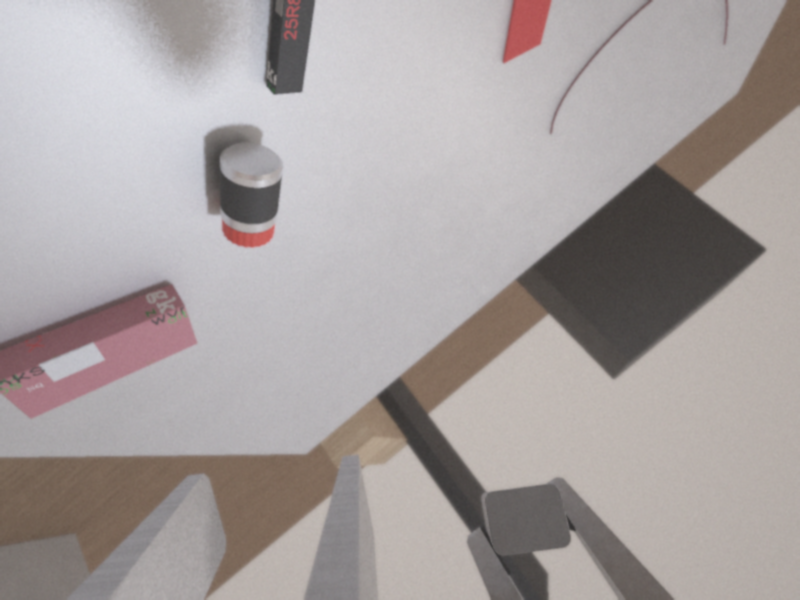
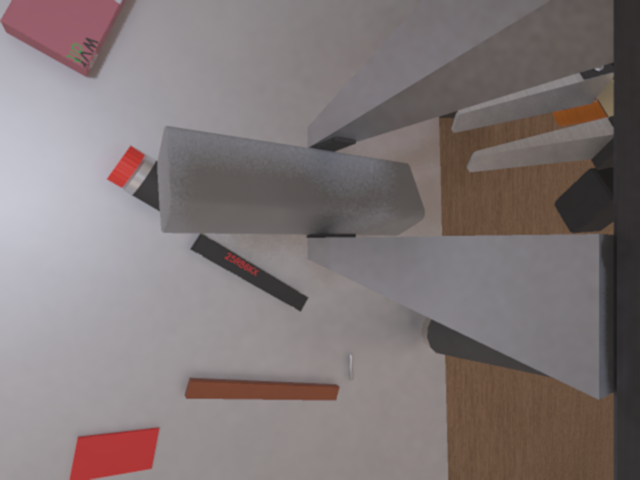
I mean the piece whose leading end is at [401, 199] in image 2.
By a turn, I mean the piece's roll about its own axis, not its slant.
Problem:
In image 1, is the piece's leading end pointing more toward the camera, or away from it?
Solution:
Toward

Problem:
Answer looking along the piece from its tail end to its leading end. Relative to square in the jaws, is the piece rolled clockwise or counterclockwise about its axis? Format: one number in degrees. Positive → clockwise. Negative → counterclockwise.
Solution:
-24

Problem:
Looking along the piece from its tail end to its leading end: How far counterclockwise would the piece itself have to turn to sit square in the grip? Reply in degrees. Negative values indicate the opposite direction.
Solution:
-24
